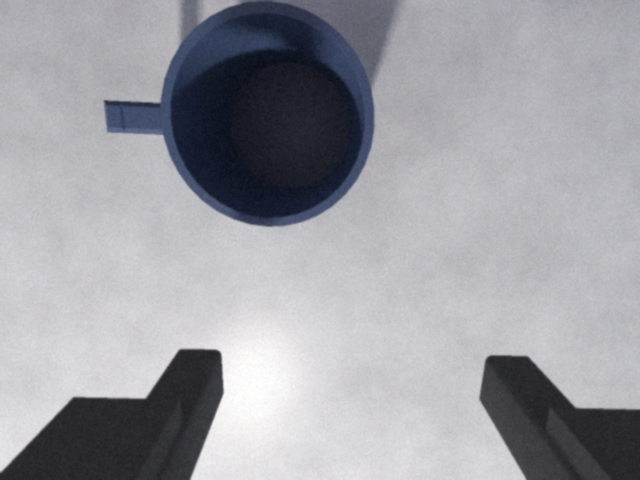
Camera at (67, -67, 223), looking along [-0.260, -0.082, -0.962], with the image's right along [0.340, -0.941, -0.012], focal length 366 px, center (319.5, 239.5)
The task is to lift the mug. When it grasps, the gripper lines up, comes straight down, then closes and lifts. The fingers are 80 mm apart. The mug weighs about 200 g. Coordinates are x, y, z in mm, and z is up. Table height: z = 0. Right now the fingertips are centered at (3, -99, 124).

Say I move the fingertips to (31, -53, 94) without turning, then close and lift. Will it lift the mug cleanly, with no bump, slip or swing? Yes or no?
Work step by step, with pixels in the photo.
Open fingertips: (145, 219) and (366, 223)
Their height above the table: 94 mm
Way in: clear.
Between the pads: nothing. They close 6 mm short of it.
Answer: No
